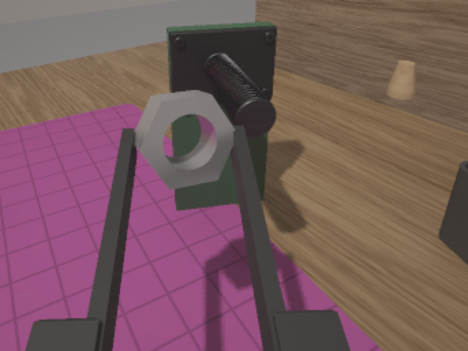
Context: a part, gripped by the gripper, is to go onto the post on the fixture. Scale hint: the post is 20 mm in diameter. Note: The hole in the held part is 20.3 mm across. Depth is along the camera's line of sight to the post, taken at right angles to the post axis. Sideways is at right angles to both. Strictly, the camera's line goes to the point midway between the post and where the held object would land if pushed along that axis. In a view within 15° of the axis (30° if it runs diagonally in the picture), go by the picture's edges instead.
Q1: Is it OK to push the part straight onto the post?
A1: No. Tilt the part's rear end 15.0° left and 9.7° to the far side, pivoting on its leading end. Shift the part 32 mm right and 19 mm to the far side. Then guide it straight on.
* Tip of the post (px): [256, 119]
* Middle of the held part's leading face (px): [177, 132]
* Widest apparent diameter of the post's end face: 41 px
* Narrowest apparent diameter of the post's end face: 34 px
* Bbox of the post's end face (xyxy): [236, 100, 275, 136]
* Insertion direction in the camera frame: [-0.16, -0.40, 0.90]
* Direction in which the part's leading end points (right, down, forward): [-0.32, -0.13, 0.94]
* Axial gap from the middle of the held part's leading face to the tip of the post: 14 mm
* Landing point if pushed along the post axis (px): [173, 117]
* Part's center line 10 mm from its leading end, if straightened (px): [180, 144]
